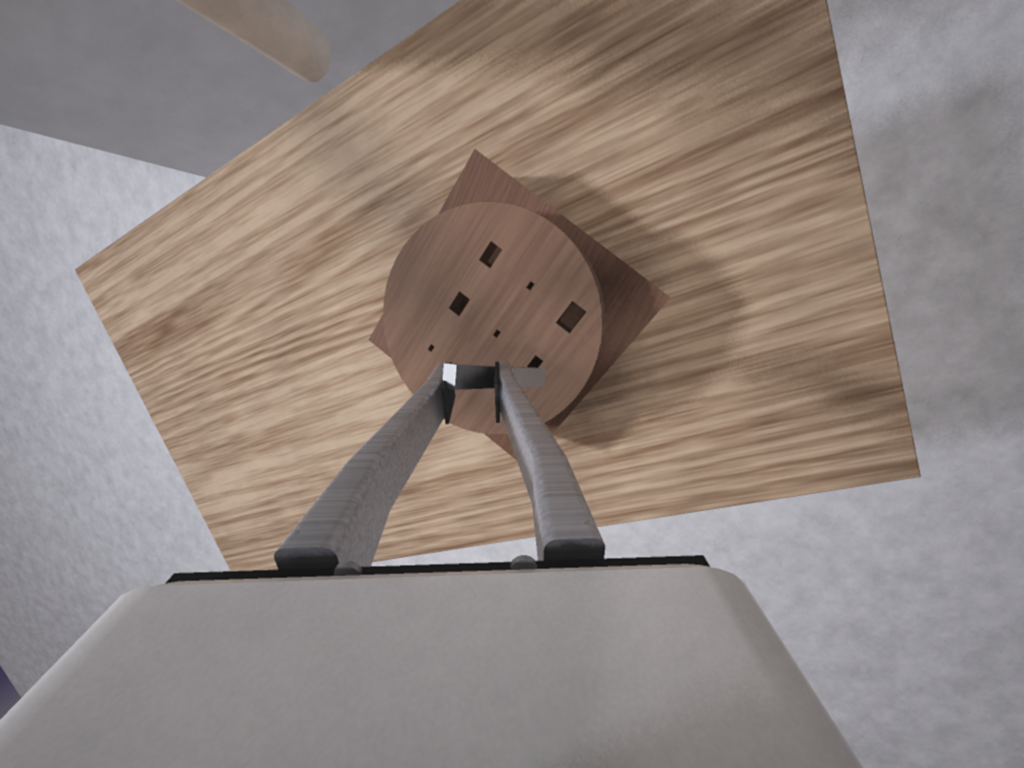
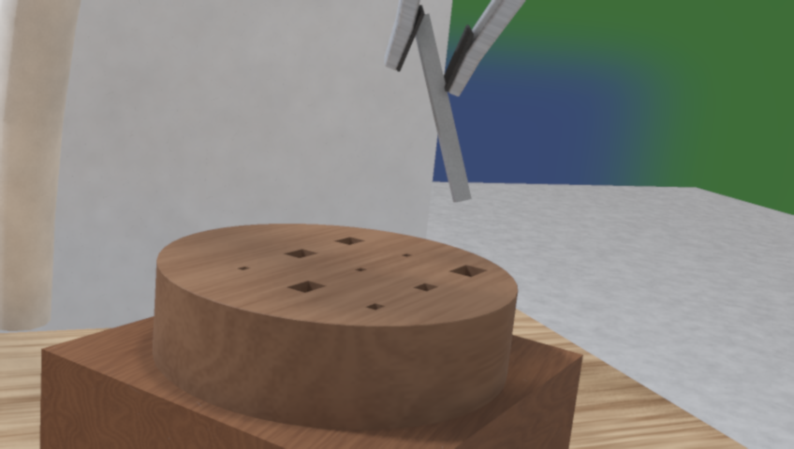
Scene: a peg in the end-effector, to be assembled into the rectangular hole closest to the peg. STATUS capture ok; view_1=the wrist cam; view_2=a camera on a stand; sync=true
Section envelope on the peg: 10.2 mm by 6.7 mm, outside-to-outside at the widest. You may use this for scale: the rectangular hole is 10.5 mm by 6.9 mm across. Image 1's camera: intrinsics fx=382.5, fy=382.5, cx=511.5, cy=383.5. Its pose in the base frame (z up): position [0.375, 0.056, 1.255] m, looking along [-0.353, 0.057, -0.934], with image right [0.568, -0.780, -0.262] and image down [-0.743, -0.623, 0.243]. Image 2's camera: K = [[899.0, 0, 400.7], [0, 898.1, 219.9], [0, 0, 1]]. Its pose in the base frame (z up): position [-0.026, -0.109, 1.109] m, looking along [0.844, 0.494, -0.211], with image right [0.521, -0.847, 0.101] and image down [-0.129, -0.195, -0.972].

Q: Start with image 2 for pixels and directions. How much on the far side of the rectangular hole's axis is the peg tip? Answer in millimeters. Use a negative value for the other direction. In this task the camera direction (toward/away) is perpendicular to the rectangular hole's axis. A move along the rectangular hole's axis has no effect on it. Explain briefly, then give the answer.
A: Image 2: tip at (462, 200), rectangular hole at (425, 287)
Image 1: tip at (540, 376), rectangular hole at (534, 363)
Let g be the gap along the axis, d the offset away from image 2's camera, and s the offset to the right in image 2
s ≈ 11.2 mm
In image 2 it looks 37.8 mm out along the axis: 0.96 g + 0.28 d = 37.8
In image 1 it looks 2.9 mm out along the axis: 0.28 g - 0.78 d - 0.56 s = 2.9
Solving: g = 38.7 mm, d = 2.2 mm
So: +2.2

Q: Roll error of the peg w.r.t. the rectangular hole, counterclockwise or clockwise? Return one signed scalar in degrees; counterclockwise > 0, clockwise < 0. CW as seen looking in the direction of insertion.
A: +36

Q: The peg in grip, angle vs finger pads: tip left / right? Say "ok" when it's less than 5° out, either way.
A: right

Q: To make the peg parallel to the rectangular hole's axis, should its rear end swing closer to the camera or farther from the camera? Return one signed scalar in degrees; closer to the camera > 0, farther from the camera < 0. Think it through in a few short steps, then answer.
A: If it were straight, the peg would be seen about 79° from end-on
It's seen about 88° from end-on
Its rear end leans 88 - 79 = 9° farther from the camera, so its tip points closer to the camera
So: +9

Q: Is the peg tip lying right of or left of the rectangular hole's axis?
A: right
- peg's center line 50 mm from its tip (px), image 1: (490, 376)
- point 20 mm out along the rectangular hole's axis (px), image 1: (528, 369)
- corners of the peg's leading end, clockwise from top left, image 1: (536, 367), (546, 368), (544, 386), (534, 384)
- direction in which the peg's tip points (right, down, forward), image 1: [0.54, -0.01, 0.84]
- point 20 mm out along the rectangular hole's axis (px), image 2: (430, 242)
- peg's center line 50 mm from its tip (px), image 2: (435, 84)
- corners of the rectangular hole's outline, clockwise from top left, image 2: (412, 287), (425, 283), (438, 286), (426, 291)
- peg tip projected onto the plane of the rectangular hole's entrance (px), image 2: (451, 288)
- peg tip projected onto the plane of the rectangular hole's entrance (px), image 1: (551, 364)

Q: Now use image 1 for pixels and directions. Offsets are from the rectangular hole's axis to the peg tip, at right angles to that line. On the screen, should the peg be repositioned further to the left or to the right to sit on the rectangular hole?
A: It should be repositioned further to the left.

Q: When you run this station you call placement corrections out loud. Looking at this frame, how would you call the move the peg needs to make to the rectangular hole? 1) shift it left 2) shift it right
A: 1
